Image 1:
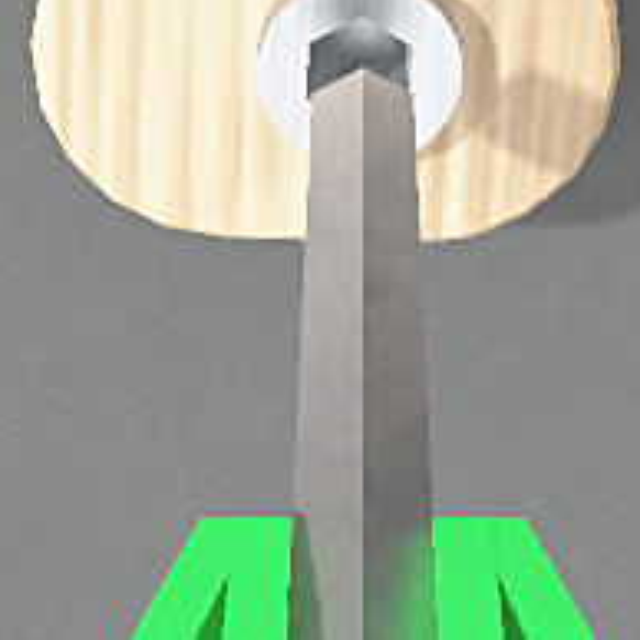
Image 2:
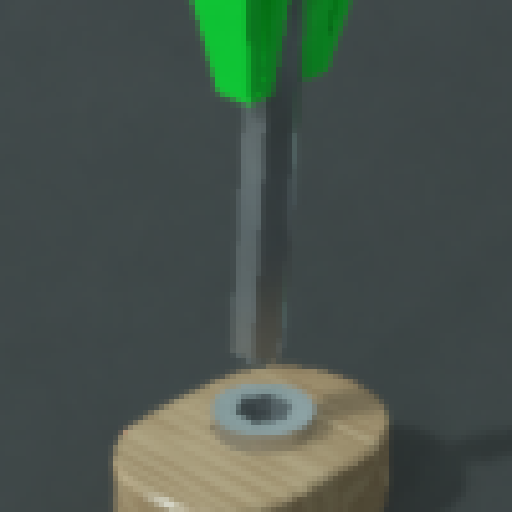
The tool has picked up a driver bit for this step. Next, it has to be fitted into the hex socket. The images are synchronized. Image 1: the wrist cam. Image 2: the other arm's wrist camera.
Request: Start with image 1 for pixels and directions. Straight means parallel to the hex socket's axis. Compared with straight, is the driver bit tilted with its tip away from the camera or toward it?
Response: It's tilted with its tip toward the camera.

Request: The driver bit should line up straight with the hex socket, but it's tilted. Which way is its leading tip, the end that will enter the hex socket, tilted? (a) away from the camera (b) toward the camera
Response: b

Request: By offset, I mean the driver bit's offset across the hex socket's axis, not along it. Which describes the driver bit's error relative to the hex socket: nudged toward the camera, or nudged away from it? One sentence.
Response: It's nudged toward the camera.
